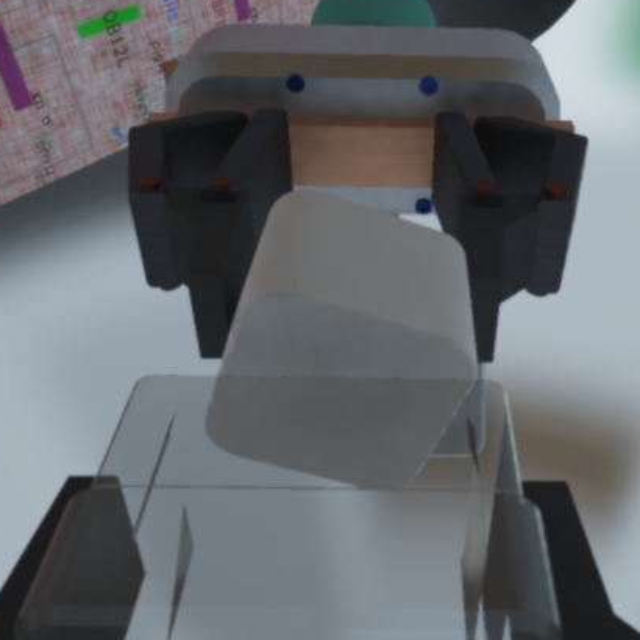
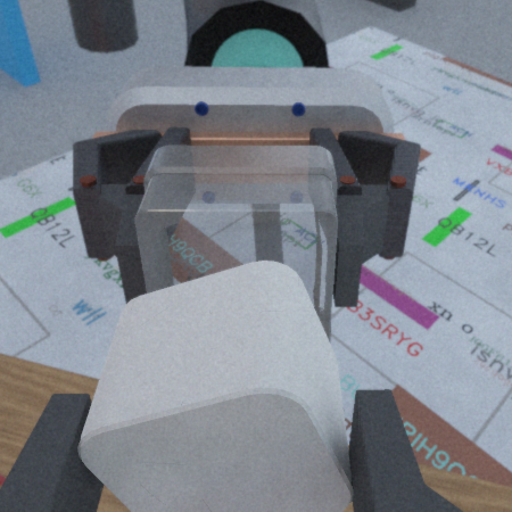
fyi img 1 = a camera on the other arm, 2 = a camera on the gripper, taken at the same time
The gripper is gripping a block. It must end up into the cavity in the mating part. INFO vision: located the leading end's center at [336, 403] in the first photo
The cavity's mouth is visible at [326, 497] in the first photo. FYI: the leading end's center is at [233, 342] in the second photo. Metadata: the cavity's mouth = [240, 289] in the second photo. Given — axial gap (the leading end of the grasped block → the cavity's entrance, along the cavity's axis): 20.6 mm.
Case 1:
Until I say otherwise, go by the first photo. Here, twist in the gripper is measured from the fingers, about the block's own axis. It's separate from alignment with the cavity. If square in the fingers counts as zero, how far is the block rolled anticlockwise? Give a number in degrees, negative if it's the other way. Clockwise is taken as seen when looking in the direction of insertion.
20.2

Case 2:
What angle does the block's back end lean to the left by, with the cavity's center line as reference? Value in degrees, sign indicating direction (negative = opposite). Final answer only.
-0.2

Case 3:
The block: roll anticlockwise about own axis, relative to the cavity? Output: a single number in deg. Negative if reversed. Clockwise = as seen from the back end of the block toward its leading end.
20.2

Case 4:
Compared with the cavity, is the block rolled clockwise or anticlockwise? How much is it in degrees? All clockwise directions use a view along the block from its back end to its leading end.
anticlockwise, 20.2°

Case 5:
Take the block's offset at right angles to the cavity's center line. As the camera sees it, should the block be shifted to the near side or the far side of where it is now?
the near side

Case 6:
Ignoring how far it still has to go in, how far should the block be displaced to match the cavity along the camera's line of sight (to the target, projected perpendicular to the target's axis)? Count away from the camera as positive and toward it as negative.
-2.7 mm

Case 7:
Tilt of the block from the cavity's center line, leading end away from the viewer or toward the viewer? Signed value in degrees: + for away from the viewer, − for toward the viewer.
1.0

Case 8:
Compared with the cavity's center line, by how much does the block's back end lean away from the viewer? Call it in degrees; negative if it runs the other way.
-1.0
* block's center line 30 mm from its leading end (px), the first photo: [348, 290]
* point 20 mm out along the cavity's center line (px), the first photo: [337, 394]
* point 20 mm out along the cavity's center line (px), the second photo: [235, 349]
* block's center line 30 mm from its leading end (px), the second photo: [223, 473]
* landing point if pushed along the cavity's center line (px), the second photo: [239, 281]
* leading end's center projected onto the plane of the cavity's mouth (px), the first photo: [326, 509]
